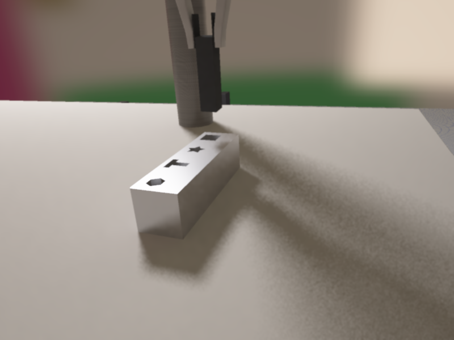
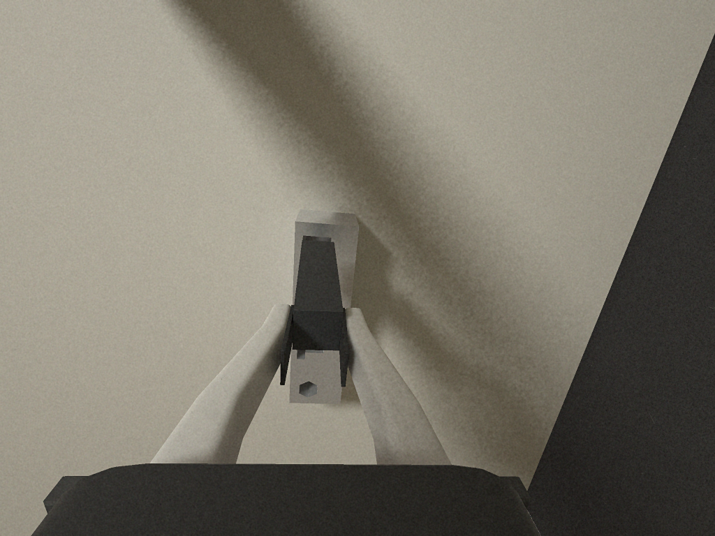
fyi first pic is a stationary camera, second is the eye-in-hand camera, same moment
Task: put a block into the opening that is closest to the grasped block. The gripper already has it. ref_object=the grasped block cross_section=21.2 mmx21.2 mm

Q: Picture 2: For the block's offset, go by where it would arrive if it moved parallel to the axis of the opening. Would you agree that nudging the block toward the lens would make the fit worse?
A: Yes
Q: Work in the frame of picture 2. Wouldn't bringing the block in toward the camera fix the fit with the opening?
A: No
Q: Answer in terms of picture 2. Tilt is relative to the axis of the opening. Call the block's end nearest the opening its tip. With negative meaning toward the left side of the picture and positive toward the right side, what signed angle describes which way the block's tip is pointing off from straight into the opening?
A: -2.2°
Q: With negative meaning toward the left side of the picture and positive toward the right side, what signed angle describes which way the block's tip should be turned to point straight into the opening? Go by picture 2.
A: +2.2°
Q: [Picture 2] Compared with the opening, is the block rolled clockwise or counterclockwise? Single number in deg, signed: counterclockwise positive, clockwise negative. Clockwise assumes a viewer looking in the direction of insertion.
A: 0.0
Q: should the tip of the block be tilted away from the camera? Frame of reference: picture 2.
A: yes
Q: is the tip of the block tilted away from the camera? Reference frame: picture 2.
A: no
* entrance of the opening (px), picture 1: (210, 137)
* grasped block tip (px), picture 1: (211, 109)
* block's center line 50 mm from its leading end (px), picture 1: (209, 69)
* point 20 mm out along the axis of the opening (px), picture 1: (209, 122)
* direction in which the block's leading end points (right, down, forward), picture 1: [0.04, 0.89, 0.46]
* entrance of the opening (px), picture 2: (316, 250)
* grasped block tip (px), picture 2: (317, 255)
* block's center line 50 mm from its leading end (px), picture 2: (317, 290)
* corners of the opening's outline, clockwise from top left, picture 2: (302, 235), (331, 237), (329, 264), (301, 262)
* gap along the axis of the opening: 35.1 mm
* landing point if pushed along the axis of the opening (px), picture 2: (318, 241)
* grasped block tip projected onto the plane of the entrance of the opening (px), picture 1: (213, 135)
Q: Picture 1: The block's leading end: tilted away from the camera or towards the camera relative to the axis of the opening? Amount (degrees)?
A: away, 4.1°
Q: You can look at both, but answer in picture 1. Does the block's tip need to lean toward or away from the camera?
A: It needs to lean toward the camera.
